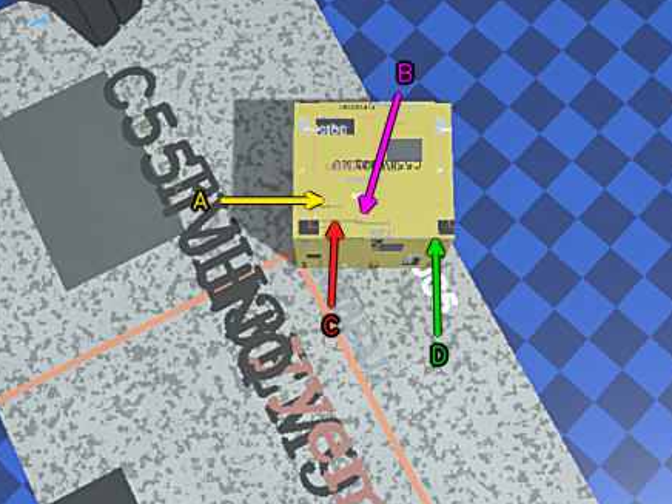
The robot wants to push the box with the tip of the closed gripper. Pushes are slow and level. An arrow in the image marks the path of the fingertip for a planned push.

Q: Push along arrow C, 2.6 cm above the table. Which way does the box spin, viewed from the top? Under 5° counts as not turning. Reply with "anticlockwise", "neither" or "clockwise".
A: clockwise
